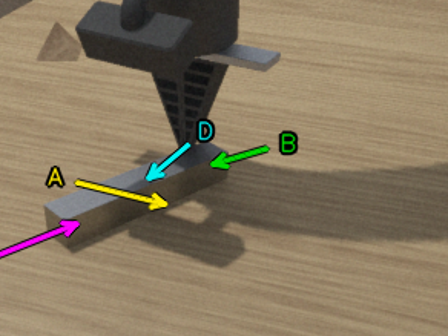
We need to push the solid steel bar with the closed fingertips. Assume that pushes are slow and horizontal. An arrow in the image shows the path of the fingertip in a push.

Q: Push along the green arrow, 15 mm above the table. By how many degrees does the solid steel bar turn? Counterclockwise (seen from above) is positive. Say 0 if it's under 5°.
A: 0
